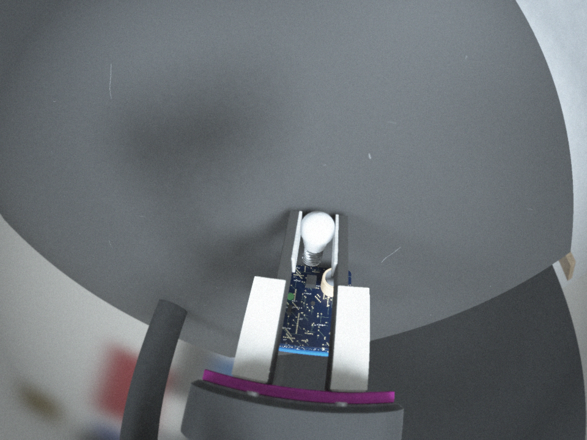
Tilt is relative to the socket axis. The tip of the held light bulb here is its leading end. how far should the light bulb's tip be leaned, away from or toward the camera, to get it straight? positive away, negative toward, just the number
+11°

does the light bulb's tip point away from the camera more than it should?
no

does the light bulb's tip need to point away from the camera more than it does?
yes

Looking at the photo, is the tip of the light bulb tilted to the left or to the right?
To the left.

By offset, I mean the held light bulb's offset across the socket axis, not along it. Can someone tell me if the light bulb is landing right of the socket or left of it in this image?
It's landing left of it.
